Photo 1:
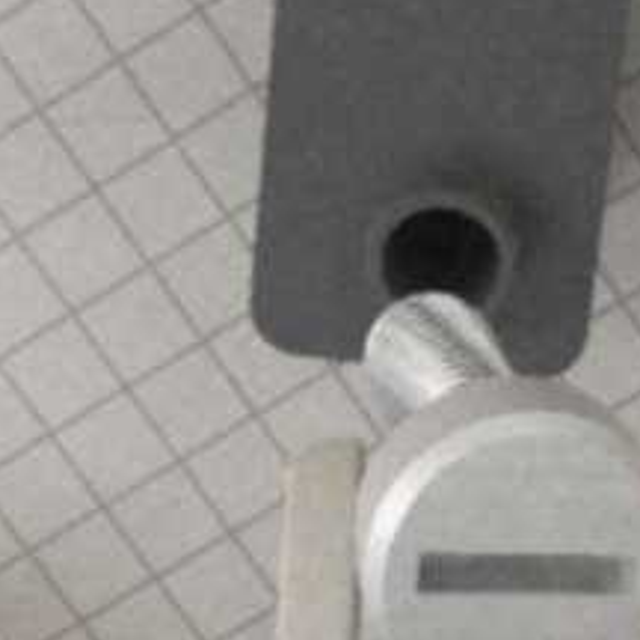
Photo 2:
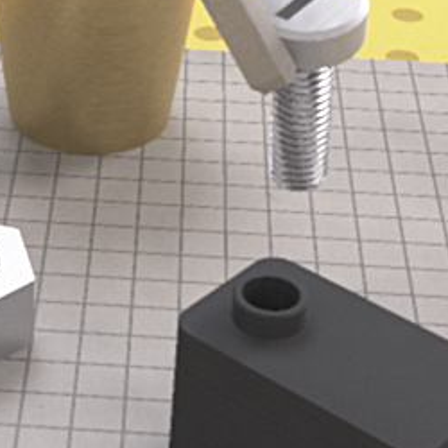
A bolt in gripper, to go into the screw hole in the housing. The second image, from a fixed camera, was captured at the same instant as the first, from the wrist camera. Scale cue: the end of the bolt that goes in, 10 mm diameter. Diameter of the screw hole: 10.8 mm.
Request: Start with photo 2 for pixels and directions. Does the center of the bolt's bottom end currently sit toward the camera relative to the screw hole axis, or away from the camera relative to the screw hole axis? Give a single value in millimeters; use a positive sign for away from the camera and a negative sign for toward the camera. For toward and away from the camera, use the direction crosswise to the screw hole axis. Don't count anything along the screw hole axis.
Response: -1.2
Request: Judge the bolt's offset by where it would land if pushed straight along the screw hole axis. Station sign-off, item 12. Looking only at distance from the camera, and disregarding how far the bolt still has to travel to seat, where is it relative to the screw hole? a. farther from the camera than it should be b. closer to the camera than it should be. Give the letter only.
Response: b
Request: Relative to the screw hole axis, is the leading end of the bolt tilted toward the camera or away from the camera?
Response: Away
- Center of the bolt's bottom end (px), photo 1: [428, 353]
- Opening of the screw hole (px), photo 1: [440, 264]
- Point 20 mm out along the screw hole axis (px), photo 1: [431, 351]
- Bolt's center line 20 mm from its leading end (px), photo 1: [475, 457]
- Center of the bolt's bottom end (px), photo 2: [298, 174]
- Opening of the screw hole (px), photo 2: [270, 293]
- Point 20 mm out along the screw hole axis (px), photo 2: [281, 201]
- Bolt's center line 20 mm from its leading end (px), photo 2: [302, 83]
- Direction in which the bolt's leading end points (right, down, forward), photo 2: [0.06, 0.70, 0.71]
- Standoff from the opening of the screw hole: 26.6 mm
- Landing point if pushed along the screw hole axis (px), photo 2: [283, 299]
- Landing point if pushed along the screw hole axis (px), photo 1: [441, 236]
